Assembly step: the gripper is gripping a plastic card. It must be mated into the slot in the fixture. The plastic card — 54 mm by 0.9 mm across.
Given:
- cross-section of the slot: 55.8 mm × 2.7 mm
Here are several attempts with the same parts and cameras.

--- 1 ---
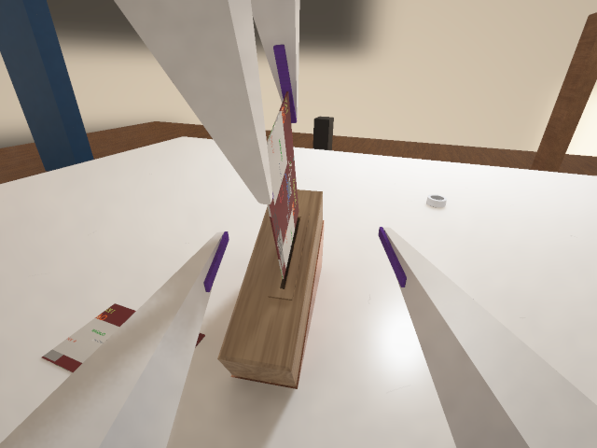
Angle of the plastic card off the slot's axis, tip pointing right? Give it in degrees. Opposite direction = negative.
0
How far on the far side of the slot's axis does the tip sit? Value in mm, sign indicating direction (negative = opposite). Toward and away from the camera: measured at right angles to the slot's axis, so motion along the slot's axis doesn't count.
3.6
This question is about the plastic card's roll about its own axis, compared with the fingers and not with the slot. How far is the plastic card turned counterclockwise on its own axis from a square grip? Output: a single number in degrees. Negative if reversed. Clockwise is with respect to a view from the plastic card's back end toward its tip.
0
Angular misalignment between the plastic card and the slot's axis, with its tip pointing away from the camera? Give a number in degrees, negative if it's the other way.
0
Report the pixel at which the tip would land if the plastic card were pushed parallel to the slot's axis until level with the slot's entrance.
(291,244)

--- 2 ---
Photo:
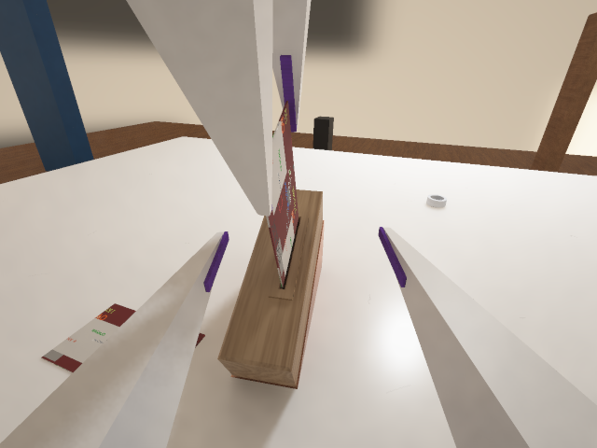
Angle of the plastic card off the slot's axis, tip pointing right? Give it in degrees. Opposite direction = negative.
0
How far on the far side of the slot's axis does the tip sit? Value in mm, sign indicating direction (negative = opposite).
0.0
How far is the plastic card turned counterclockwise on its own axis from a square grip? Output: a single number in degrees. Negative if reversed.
0
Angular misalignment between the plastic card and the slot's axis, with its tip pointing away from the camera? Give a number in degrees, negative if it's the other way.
0
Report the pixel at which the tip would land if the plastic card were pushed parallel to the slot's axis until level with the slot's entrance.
(290,249)

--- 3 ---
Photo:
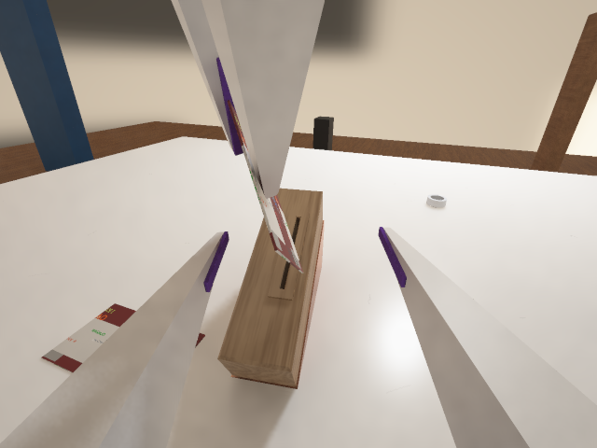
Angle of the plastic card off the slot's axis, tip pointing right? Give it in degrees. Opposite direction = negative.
6
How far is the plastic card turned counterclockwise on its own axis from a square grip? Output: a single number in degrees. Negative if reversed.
-15
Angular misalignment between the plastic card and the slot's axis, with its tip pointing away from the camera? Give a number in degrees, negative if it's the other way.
25
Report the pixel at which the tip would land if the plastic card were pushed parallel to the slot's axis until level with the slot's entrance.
(290,249)

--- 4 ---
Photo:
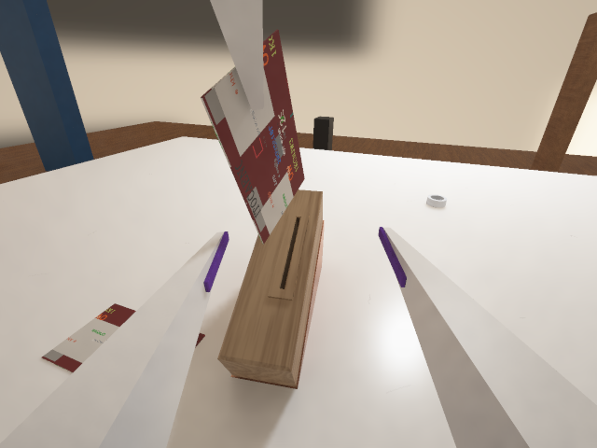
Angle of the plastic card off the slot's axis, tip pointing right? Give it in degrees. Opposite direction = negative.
5
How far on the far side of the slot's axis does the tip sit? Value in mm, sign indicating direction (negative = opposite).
10.8
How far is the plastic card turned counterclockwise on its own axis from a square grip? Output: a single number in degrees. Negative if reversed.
-31
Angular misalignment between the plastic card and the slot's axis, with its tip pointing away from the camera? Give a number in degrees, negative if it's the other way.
1
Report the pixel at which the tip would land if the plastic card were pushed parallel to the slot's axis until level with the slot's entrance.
(289,236)

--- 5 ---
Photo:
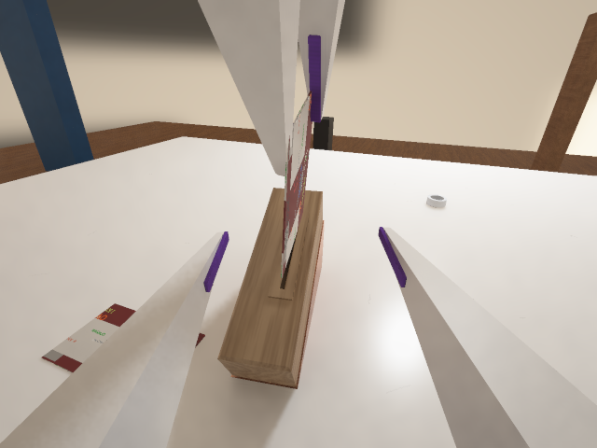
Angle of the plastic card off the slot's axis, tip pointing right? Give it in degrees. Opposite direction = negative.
-8
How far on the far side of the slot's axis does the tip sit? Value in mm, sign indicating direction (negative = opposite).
-2.1
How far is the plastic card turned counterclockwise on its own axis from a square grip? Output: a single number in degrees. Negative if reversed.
8
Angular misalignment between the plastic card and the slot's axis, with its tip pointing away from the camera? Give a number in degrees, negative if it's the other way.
-4
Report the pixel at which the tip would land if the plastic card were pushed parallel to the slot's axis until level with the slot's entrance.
(294,251)

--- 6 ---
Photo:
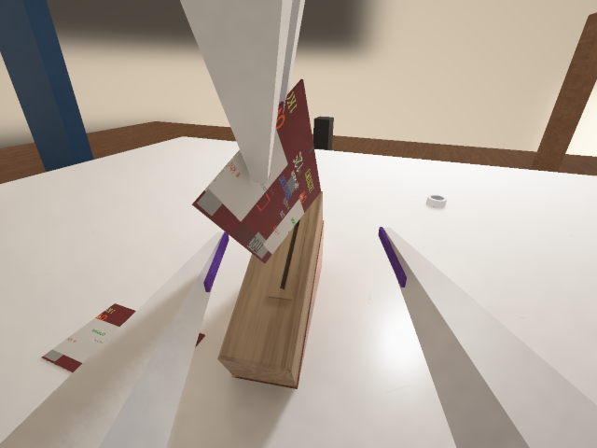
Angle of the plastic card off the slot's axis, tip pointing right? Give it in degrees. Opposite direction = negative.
7
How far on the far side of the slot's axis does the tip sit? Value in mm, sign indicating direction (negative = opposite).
-0.8
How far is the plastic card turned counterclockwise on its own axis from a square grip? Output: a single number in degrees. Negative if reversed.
-30
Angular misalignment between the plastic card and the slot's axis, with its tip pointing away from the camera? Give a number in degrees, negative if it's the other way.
20
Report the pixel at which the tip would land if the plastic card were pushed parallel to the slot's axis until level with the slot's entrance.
(296,249)

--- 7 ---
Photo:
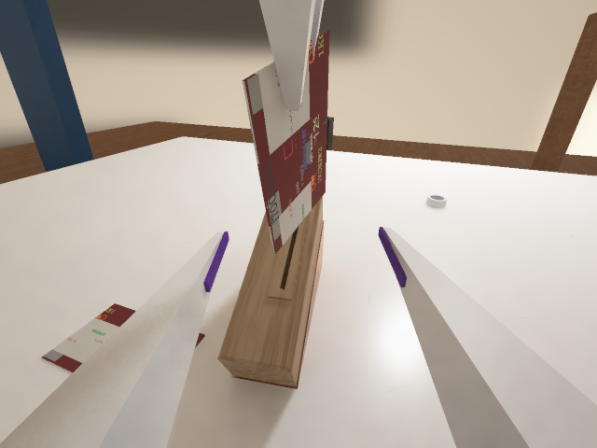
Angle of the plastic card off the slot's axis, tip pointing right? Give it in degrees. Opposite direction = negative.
-1
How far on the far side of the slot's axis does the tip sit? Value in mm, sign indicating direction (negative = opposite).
-3.0
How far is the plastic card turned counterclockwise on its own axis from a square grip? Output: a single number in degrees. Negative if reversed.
-20
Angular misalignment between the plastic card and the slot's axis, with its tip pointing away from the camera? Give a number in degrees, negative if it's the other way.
-3
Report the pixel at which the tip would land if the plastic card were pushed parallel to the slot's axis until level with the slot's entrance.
(304,252)

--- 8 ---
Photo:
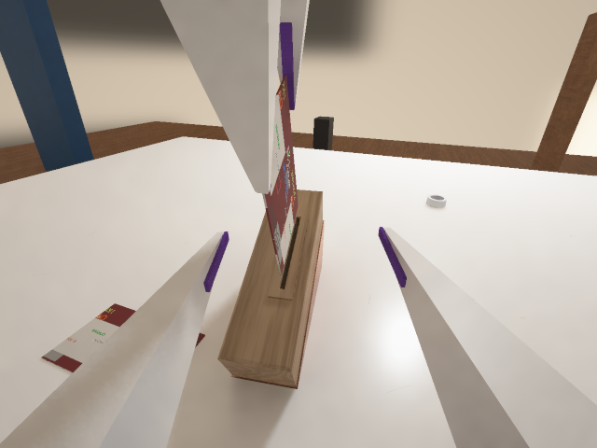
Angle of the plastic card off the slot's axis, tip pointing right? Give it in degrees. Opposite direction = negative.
0
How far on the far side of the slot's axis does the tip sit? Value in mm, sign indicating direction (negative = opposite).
0.6
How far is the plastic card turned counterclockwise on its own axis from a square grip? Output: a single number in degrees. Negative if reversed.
-1
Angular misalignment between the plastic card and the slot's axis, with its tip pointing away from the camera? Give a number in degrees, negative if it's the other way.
0
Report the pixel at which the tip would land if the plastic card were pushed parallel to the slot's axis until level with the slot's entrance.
(291,248)
